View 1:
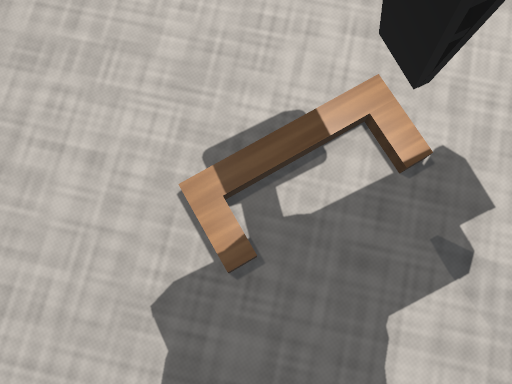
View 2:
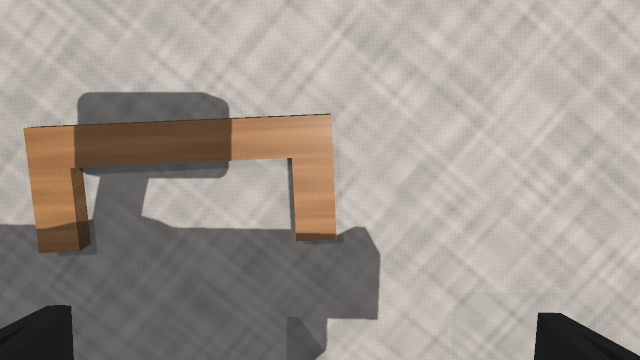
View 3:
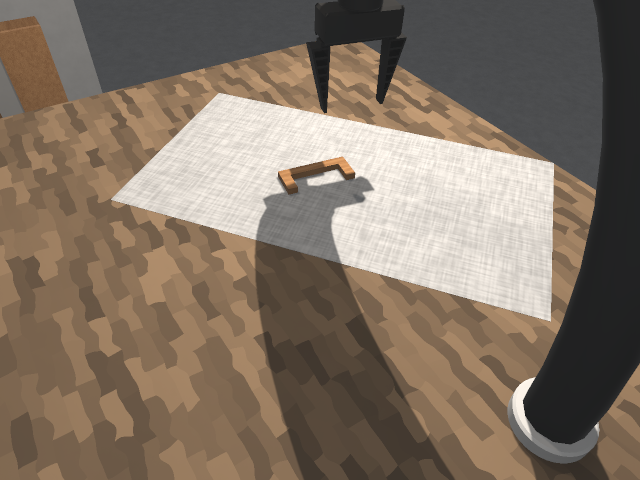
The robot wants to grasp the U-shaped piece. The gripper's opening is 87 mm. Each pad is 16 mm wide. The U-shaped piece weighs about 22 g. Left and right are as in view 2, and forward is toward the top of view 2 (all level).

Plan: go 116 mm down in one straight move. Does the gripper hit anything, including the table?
No.
